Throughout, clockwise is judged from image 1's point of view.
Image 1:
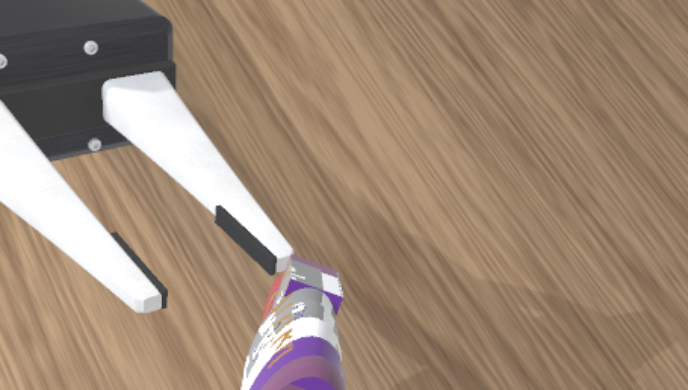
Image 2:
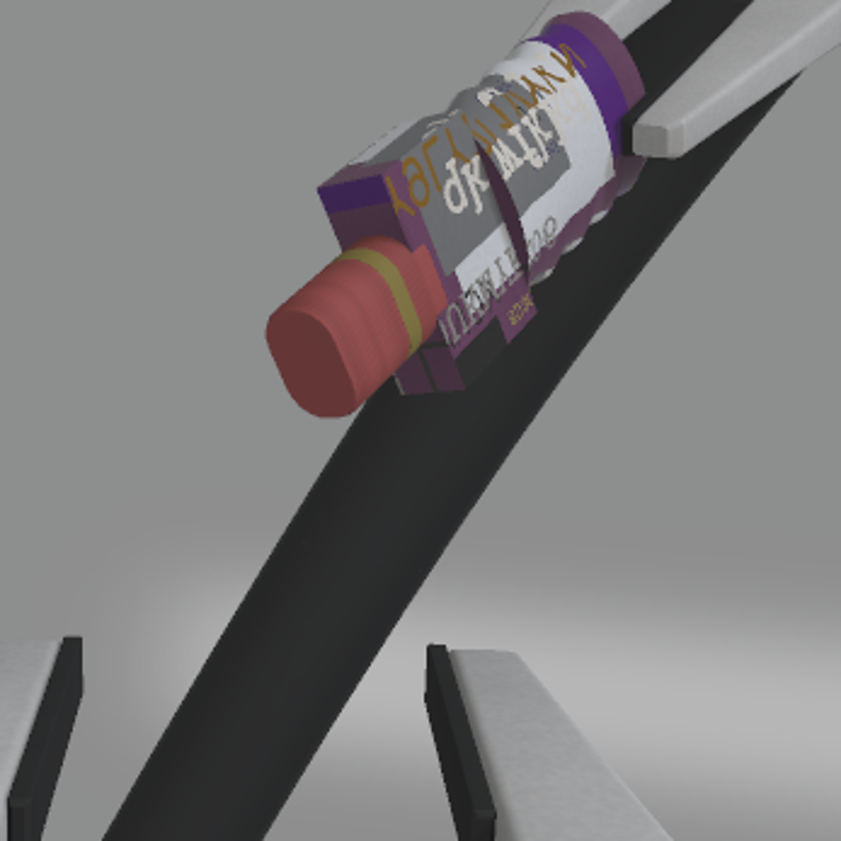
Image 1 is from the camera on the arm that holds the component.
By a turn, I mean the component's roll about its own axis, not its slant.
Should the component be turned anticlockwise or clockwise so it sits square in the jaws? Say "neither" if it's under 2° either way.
Anticlockwise
